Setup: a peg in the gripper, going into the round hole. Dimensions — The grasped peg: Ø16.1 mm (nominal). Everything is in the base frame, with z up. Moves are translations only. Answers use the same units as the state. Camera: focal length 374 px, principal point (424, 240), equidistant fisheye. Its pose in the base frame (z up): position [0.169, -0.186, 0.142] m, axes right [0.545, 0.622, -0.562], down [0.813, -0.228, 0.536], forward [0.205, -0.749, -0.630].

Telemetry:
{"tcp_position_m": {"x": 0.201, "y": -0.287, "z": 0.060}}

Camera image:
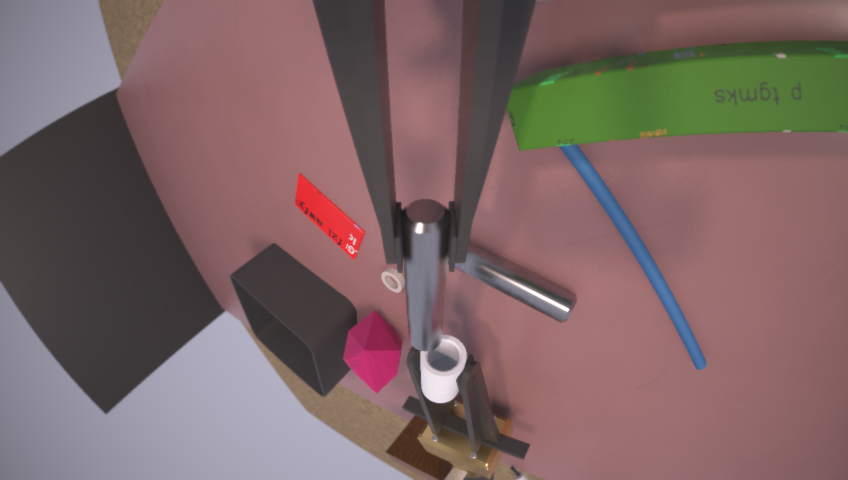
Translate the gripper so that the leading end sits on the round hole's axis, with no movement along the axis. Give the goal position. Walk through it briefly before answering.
Now at {"x": 0.201, "y": -0.287, "z": 0.060}
Move by {"x": 0.007, "y": 0.007, "z": -0.001}
x: 0.201 + 0.007 = 0.208
y: -0.287 + 0.007 = -0.280
z: 0.060 - 0.001 = 0.059
Answer: {"x": 0.208, "y": -0.280, "z": 0.059}
